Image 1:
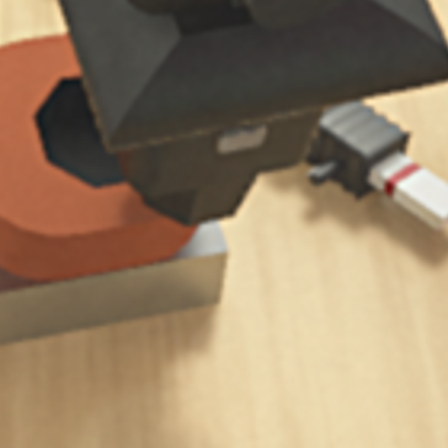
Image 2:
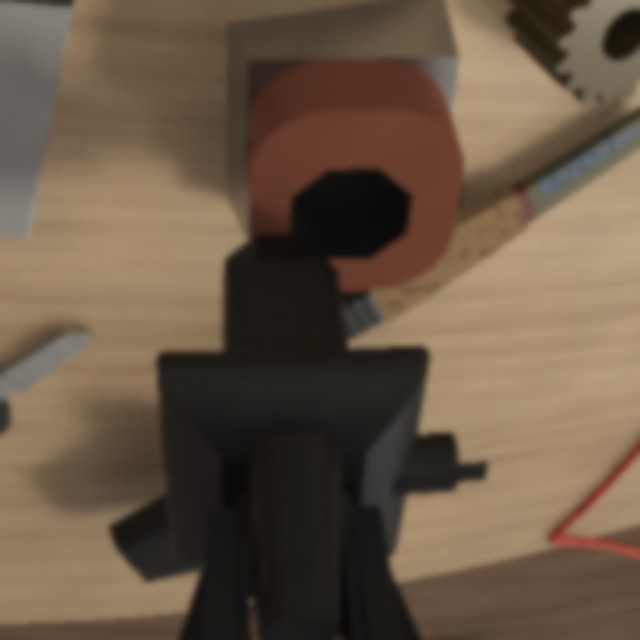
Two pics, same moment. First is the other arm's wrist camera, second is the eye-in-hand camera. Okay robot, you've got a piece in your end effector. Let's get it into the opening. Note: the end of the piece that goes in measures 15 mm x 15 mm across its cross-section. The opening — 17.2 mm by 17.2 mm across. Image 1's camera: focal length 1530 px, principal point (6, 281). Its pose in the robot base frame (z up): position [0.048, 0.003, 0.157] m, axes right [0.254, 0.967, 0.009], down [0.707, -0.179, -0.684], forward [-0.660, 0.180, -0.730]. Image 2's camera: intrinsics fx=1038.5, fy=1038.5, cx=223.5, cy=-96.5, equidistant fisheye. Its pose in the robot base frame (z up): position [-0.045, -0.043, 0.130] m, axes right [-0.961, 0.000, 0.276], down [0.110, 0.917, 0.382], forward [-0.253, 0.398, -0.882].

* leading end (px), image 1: (191, 175)
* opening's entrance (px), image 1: (103, 128)
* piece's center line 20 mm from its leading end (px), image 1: (216, 85)
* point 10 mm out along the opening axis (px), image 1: (114, 84)
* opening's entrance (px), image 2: (350, 215)
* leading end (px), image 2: (276, 270)
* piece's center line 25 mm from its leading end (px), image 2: (284, 397)
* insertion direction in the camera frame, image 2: [0.01, -0.40, 0.92]
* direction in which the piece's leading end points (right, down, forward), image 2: [0.00, -0.36, 0.93]
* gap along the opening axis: 2.5 mm
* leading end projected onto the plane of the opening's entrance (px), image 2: (276, 259)
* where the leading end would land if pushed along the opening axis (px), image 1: (188, 185)
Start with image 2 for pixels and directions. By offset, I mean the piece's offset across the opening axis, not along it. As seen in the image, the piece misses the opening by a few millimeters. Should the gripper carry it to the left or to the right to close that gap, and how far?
To the right, 11.2 mm
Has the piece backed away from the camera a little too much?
Yes
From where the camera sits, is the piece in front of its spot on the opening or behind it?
behind
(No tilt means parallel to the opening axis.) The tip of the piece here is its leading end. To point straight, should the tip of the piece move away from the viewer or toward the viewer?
toward
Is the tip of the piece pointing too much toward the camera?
No
